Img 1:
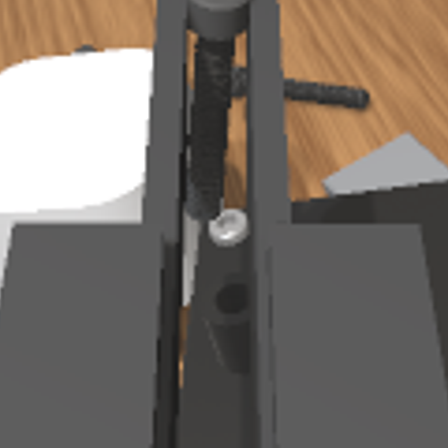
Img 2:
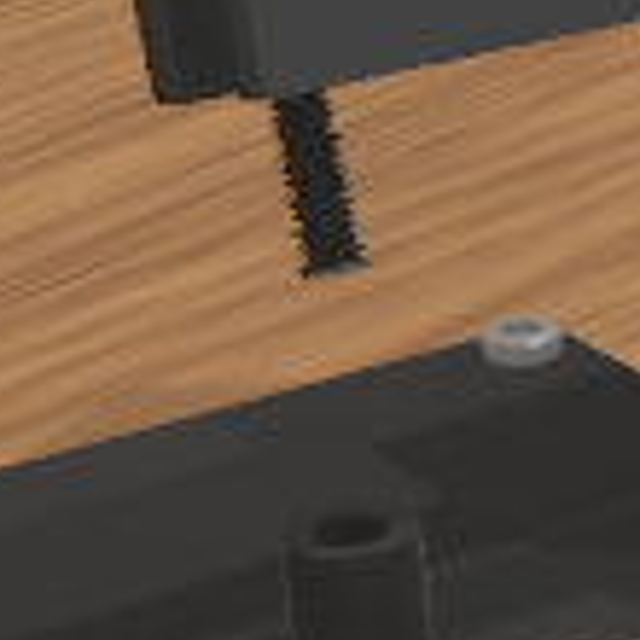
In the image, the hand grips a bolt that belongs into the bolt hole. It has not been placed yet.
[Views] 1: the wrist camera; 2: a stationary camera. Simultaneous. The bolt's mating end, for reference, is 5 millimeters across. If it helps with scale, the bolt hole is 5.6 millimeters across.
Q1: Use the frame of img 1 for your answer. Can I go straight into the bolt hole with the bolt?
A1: No. Swing the bolt's top 16° left and 8° farther from the camera, pivoting on its tip. Shift the bolt 1.5 mm farther from the camera. Then push it straight in.
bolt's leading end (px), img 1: (203, 209)
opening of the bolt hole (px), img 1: (233, 298)
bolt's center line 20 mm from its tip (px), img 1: (211, 95)
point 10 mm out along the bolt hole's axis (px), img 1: (215, 247)
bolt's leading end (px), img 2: (335, 271)
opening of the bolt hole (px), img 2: (349, 530)
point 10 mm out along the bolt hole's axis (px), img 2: (334, 394)
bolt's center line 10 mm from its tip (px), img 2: (303, 123)
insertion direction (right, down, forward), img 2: [0.00, 0.89, 0.45]
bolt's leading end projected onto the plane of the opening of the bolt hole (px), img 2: (363, 522)
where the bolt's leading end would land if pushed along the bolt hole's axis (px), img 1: (237, 305)
